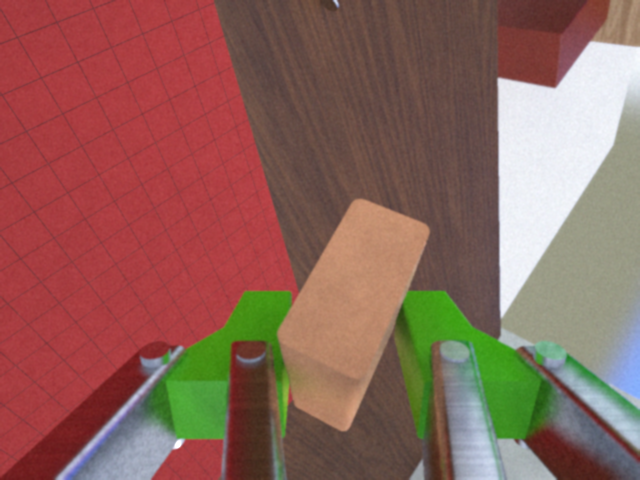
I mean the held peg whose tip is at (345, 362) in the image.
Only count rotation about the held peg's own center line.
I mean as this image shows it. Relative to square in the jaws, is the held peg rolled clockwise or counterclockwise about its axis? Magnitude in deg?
clockwise, 27°

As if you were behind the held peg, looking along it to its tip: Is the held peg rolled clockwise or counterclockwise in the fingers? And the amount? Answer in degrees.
clockwise, 27°

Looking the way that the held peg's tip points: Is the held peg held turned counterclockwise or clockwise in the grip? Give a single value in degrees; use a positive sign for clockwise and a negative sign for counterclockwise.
27

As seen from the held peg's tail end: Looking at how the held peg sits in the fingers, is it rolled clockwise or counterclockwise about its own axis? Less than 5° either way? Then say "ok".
clockwise
